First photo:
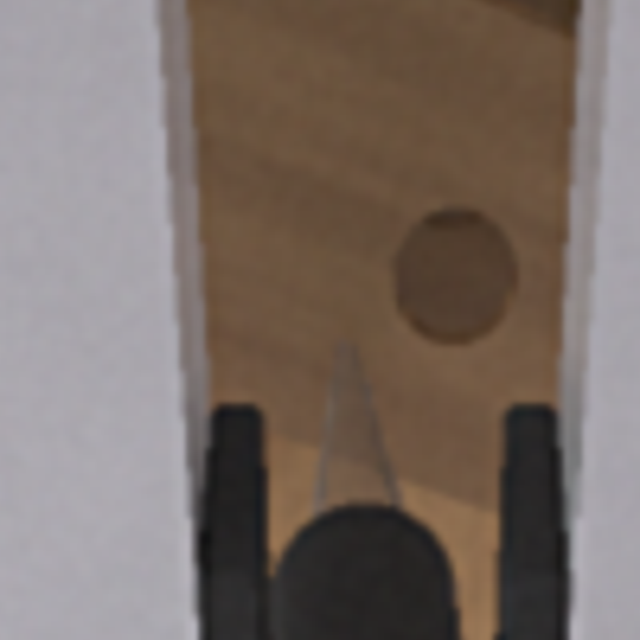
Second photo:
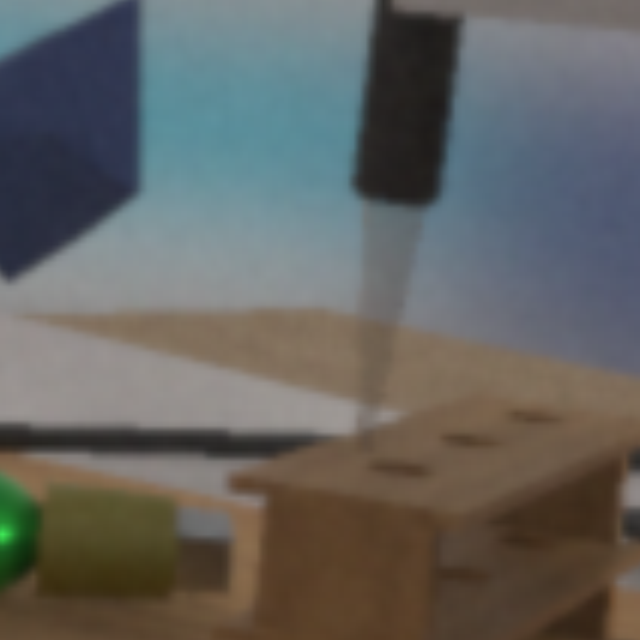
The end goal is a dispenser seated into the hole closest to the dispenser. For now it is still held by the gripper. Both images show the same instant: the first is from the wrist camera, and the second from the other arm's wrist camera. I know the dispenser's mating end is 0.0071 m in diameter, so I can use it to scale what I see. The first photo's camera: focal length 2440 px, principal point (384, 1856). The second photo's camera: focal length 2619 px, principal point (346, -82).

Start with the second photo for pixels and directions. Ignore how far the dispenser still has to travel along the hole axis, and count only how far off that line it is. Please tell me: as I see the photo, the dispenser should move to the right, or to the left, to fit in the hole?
To the right
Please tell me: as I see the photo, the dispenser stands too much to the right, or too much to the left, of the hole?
Too much to the left
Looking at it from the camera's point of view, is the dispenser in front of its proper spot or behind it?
behind
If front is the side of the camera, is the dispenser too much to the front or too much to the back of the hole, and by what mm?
Too much to the back, 6.5 mm.
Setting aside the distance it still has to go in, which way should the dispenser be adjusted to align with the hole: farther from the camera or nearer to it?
Nearer
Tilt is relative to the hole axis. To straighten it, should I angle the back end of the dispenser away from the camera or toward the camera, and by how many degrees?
Away from the camera, 2.3 degrees
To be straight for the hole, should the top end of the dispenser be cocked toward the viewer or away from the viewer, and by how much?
Away from the viewer, 2.3°
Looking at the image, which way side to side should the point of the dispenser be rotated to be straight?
Right
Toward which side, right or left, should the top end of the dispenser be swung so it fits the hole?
left
